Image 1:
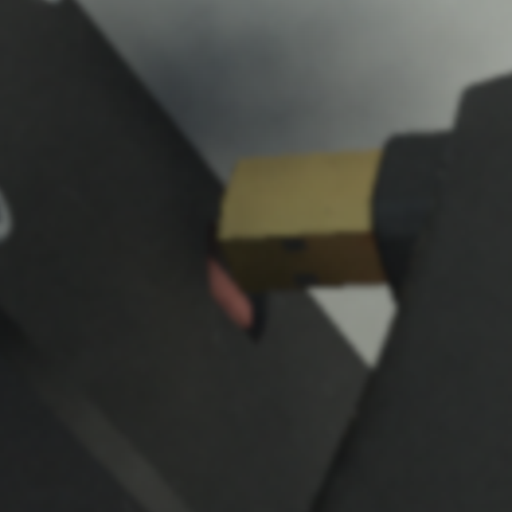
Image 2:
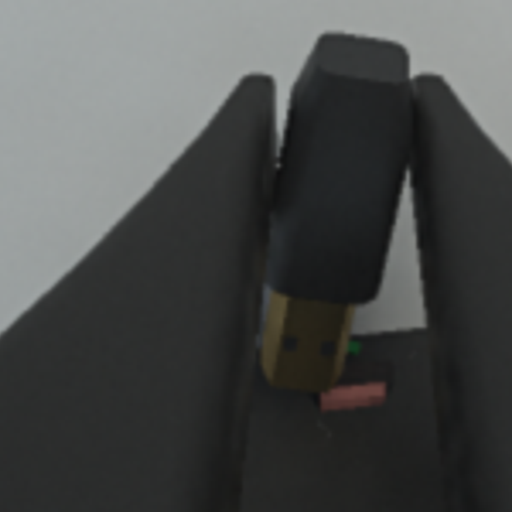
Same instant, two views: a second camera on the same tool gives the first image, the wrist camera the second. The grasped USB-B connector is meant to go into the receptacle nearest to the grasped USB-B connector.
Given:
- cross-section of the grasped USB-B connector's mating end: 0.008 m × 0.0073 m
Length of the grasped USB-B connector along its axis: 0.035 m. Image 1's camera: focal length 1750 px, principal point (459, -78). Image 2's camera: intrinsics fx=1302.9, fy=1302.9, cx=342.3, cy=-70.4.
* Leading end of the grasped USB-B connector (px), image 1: (238, 231)
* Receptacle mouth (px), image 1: (237, 285)
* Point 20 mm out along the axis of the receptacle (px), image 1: (466, 174)
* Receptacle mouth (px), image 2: (351, 385)
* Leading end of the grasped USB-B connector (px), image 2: (300, 364)
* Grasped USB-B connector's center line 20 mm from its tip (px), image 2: (334, 199)
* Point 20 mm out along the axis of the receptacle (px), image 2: (324, 196)
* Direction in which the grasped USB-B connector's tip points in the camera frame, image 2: [-0.17, 0.90, 0.41]
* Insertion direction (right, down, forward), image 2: [0.13, 0.97, 0.20]
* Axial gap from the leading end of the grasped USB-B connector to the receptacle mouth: 3.0 mm
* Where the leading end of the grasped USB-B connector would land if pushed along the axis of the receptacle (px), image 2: (305, 391)
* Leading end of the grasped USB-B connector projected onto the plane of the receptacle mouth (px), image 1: (204, 247)
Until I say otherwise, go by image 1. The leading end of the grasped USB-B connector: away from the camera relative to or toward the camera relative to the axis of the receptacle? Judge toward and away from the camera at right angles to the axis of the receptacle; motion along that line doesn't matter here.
Toward
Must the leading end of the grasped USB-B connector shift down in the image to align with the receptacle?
Yes
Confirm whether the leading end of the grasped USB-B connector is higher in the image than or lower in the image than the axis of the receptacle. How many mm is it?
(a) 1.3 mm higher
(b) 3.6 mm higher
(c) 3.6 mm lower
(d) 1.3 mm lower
b
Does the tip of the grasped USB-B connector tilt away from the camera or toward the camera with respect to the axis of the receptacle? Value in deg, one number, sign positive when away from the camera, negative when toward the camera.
1
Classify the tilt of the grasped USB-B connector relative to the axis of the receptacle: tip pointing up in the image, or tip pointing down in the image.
Up
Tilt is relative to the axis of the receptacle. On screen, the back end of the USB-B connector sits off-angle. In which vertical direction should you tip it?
Up
